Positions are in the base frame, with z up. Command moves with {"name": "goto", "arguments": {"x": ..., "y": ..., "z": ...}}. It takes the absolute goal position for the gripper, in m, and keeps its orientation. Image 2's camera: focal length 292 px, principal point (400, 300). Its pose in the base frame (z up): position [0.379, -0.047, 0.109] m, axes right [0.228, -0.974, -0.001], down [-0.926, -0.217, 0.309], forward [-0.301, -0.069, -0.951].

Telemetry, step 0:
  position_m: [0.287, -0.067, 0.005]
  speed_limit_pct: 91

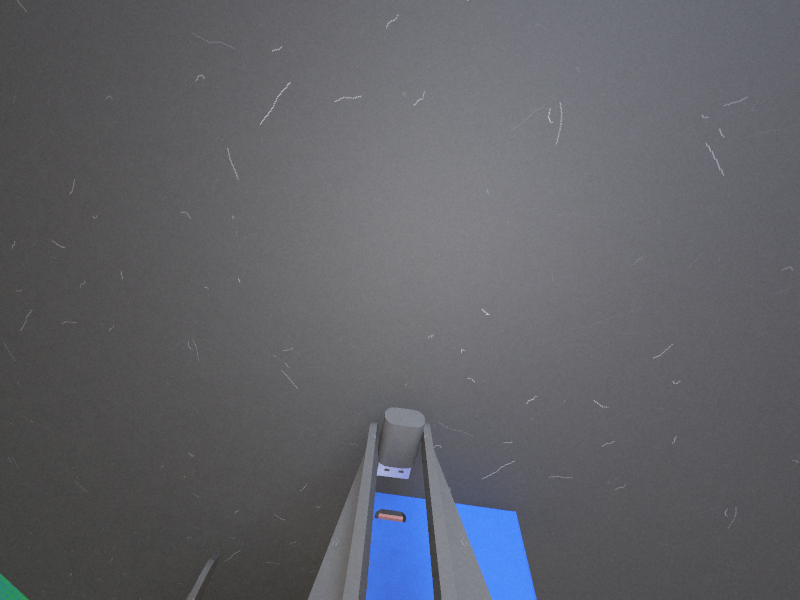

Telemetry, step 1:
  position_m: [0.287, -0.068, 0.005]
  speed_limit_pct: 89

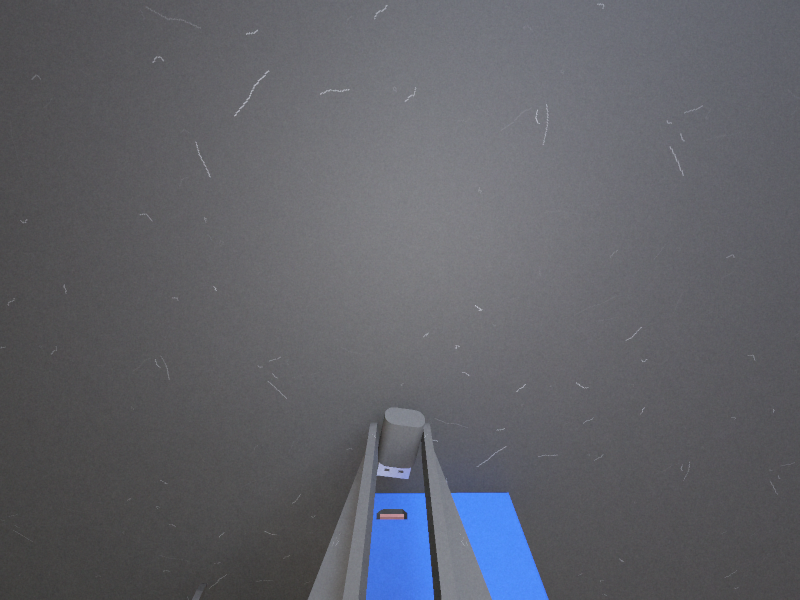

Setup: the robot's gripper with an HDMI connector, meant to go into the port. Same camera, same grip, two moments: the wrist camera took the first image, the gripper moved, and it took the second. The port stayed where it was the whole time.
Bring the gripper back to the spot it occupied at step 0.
{"name": "goto", "arguments": {"x": 0.287, "y": -0.067, "z": 0.005}}
